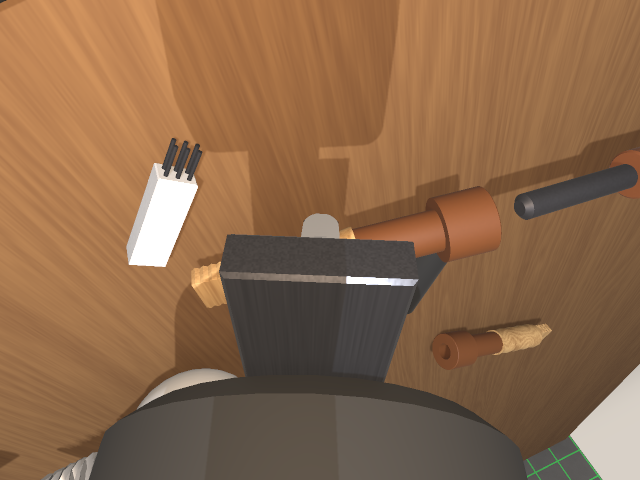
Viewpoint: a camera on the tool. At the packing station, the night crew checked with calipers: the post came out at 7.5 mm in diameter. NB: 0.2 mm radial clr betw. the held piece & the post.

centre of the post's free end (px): (519, 208)
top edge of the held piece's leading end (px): (477, 186)
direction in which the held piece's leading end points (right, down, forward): [0.97, -0.24, 0.02]
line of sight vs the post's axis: 51°
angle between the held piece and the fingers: 77°
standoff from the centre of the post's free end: 11.0 mm
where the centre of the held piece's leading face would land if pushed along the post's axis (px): (519, 208)
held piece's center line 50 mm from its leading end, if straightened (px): (312, 270)
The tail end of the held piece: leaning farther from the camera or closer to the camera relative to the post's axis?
farther
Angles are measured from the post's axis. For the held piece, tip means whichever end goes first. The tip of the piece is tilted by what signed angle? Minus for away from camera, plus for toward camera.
+13°
